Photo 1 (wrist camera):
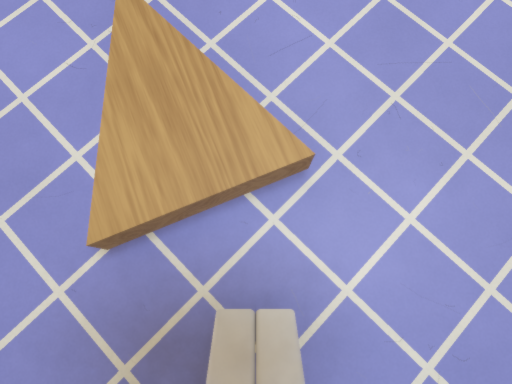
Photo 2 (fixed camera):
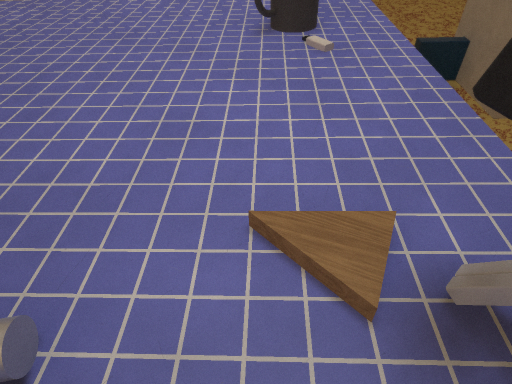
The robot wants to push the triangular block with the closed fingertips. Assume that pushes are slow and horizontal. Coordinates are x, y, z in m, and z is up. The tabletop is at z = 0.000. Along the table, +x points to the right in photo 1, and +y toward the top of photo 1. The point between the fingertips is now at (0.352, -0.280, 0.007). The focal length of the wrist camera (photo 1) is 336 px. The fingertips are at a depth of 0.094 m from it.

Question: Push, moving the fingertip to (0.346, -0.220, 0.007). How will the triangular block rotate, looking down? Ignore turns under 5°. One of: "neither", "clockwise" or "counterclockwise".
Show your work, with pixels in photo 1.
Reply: The push goes from (255, 323) to (236, 127).
In photo 1, it goes mostly up.
The center of mass is at (177, 125).
The push's line passes right of the center of mass.
Pushing up, right of the center of mass, turns it counterclockwise.
Answer: counterclockwise

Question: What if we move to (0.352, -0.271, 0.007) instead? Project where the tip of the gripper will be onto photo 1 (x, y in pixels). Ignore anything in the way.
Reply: (255, 289)

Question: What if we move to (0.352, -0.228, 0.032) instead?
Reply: (253, 111)

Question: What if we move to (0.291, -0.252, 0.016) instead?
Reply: (32, 220)
